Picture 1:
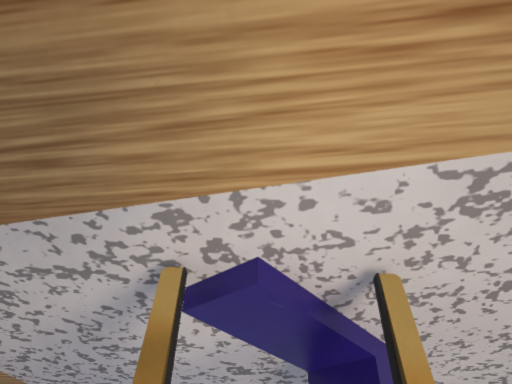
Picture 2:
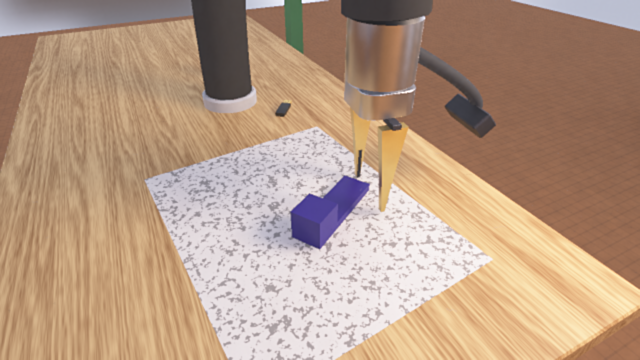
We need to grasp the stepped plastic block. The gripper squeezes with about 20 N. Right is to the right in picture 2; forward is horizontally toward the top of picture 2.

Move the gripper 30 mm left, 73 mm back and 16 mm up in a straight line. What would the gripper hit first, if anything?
The stepped plastic block
